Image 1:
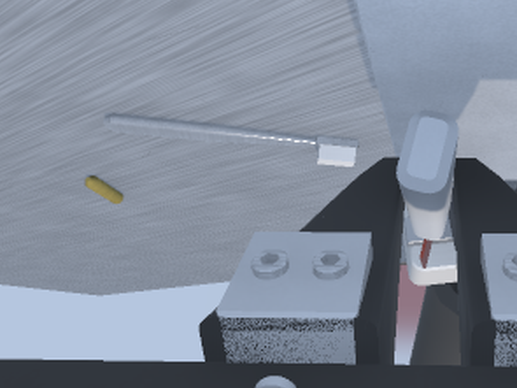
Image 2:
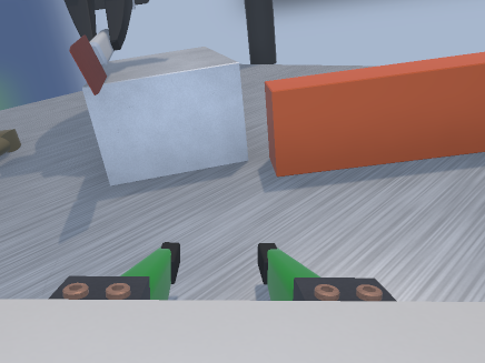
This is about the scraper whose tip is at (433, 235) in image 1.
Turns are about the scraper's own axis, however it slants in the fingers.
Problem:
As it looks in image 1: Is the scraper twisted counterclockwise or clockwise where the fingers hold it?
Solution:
clockwise
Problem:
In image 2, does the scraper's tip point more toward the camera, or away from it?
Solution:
toward
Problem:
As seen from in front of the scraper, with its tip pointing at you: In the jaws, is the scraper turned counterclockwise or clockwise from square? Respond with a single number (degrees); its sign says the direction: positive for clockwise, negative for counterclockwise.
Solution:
-13.7
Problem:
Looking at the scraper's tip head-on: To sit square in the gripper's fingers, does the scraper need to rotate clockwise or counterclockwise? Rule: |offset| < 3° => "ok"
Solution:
clockwise
